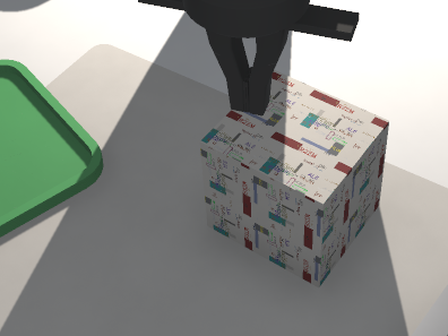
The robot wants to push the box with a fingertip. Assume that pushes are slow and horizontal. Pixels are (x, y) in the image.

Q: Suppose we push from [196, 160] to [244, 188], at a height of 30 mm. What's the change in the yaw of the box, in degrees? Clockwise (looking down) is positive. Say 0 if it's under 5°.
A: -17
